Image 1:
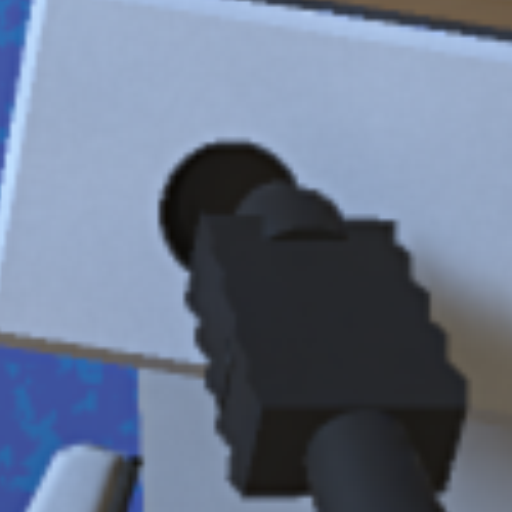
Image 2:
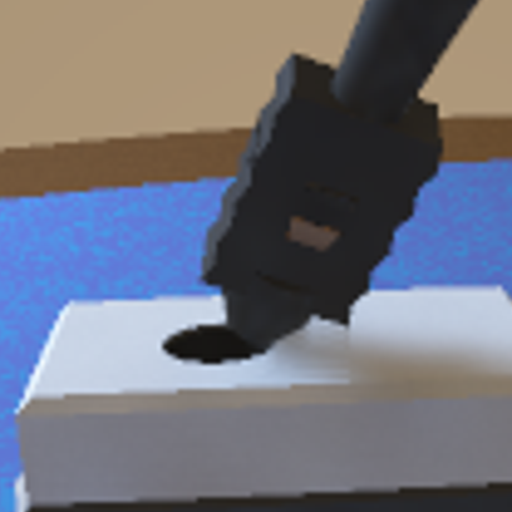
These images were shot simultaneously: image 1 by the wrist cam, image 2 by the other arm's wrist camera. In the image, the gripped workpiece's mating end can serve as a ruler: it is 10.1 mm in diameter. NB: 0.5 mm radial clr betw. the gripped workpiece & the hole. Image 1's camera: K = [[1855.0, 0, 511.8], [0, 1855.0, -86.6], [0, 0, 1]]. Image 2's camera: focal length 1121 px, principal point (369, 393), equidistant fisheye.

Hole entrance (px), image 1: (231, 213)
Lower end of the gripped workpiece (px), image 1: (275, 214)
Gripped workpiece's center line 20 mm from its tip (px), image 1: (326, 363)
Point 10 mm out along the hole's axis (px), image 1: (212, 227)
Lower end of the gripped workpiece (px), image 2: (254, 322)
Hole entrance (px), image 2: (219, 342)
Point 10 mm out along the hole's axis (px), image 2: (214, 251)
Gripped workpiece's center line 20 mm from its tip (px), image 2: (325, 180)
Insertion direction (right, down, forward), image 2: [0.00, 0.92, 0.39]
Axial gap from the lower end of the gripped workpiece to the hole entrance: 1.8 mm
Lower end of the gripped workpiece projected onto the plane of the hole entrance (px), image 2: (255, 338)
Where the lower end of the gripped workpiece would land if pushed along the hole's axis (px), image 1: (278, 212)
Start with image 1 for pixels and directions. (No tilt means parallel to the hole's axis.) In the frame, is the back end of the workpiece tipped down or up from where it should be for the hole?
down
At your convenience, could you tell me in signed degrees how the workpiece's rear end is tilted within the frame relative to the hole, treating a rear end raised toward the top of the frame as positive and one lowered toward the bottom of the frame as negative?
-26°
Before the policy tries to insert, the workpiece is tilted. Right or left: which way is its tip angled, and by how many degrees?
Left, 17 degrees
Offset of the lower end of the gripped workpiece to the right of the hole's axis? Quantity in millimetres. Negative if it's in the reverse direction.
3.9
